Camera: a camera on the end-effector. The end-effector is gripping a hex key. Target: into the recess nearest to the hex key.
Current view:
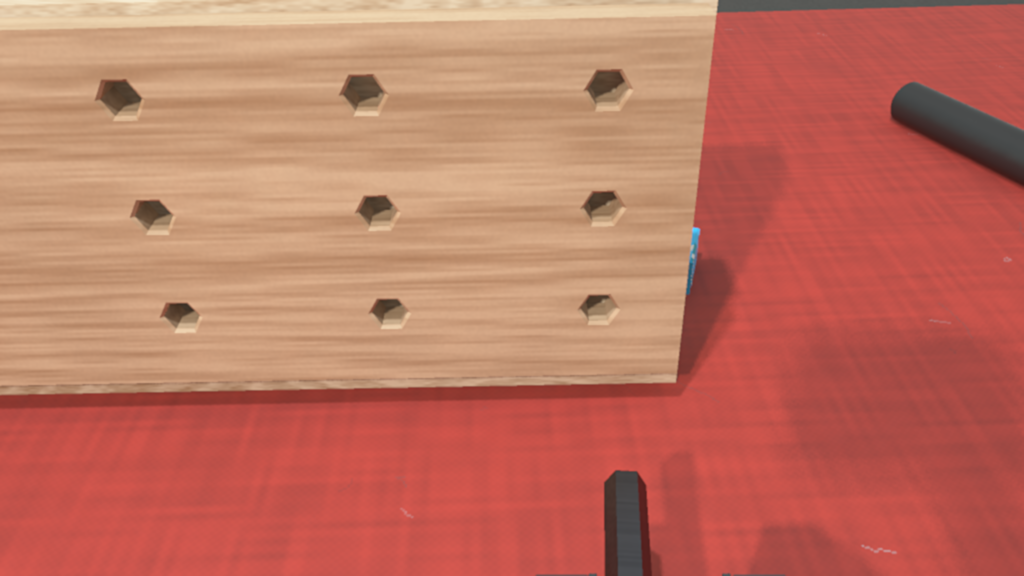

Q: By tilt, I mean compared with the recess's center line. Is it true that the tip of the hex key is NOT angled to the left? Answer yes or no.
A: yes
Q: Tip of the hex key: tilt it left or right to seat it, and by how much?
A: Left by 5°
